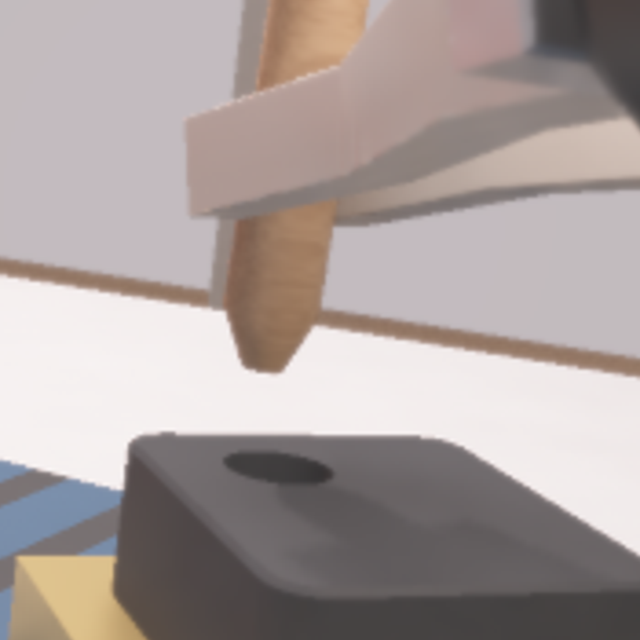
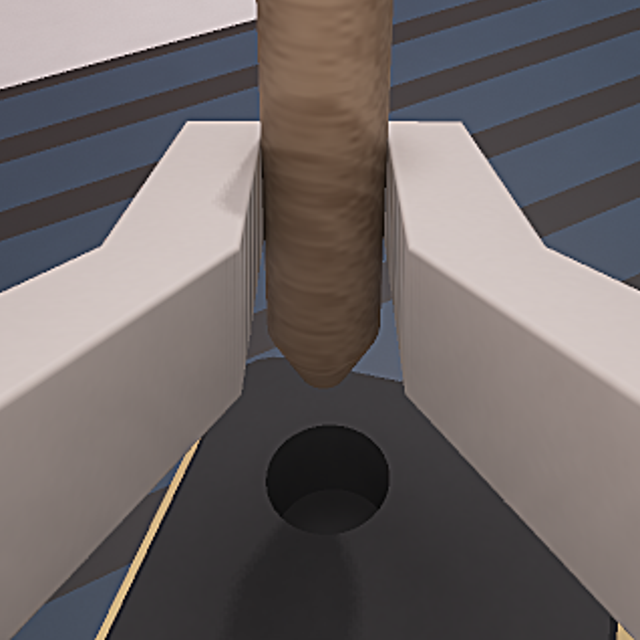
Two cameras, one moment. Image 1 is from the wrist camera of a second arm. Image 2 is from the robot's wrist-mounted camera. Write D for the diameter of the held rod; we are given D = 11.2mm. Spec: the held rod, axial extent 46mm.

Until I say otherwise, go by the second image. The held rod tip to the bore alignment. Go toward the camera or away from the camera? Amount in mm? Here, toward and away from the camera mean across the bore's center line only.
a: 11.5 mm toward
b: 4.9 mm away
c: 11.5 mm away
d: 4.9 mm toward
d
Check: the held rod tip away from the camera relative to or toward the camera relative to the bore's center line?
Away
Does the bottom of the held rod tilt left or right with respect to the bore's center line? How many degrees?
Left, 2°
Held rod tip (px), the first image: (262, 368)
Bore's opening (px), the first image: (278, 467)
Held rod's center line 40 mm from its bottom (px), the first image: (315, 22)
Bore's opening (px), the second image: (327, 477)
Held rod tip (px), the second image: (323, 369)
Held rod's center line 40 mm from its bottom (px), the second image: (324, 27)
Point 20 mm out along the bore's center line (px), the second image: (319, 336)
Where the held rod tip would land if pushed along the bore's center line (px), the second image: (327, 436)
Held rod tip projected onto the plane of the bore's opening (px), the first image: (251, 455)
